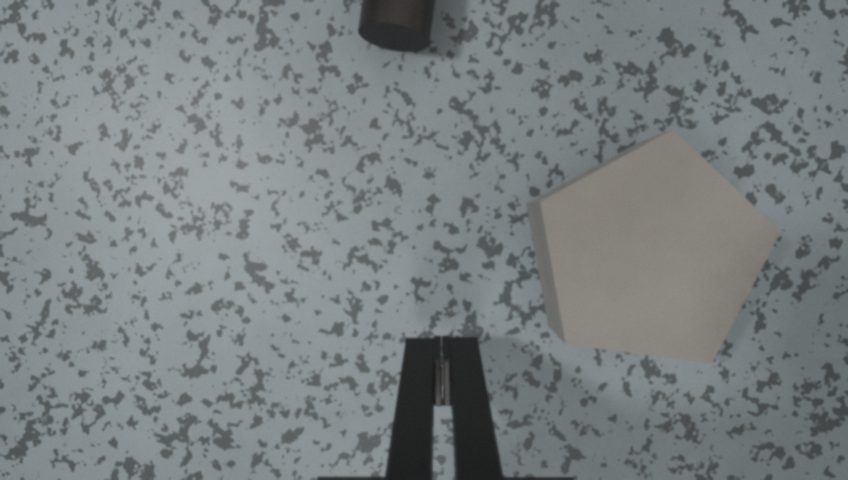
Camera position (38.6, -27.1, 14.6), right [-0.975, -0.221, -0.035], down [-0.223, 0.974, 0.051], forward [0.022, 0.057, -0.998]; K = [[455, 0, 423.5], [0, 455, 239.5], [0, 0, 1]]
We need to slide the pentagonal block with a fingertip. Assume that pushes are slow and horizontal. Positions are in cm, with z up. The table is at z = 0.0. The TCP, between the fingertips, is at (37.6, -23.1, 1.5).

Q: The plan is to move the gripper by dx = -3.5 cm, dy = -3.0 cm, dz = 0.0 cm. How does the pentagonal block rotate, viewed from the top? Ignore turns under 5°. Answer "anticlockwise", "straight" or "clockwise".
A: straight

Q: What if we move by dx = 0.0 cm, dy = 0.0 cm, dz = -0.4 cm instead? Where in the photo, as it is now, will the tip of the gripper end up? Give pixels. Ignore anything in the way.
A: (441, 352)
